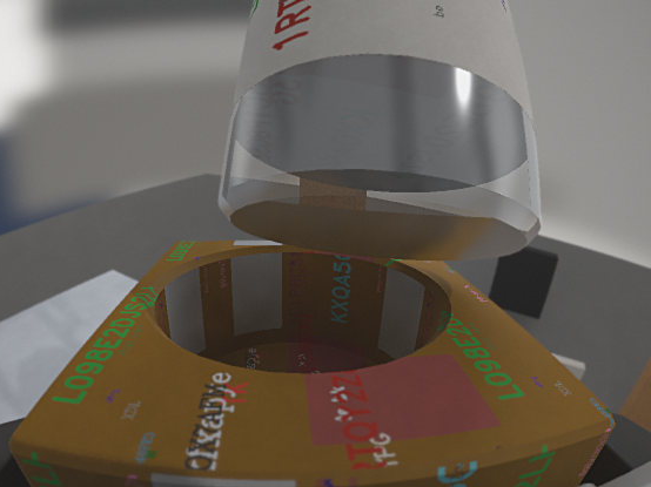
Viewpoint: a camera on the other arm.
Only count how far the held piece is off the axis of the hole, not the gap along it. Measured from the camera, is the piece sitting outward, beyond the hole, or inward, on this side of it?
Inward

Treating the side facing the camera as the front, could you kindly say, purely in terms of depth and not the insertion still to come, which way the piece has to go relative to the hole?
Toward the back

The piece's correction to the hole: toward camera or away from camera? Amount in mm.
Away from camera, 5.5 mm.

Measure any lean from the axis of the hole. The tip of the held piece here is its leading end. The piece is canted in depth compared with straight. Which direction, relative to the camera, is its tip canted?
Toward the camera

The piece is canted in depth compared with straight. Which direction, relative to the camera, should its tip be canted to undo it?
Away from the camera

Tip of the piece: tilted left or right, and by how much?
Left by 2.3°

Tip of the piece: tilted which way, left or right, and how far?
2.3° to the left

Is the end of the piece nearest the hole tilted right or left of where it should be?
left

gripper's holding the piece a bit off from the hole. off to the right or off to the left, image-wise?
to the right

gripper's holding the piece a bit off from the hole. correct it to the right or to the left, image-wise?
to the left
